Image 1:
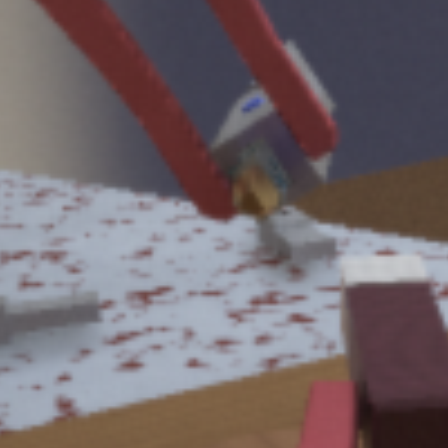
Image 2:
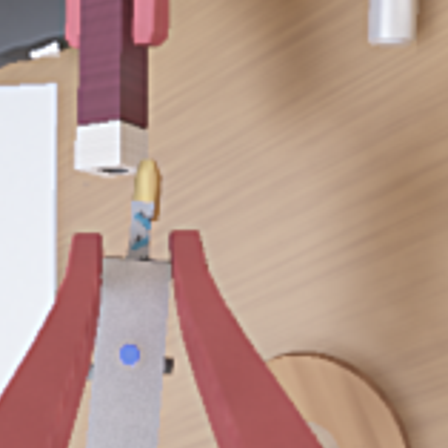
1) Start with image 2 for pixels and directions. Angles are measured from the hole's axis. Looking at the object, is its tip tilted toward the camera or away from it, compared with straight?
toward

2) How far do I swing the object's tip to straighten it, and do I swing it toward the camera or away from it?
7°, away from the camera

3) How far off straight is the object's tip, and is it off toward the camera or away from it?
7°, toward the camera

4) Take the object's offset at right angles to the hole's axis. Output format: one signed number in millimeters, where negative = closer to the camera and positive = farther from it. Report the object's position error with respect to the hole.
-19.6

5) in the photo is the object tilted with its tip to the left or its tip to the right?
right

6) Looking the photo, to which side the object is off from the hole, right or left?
Right

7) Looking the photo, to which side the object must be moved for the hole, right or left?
Left

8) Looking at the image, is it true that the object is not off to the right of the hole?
No
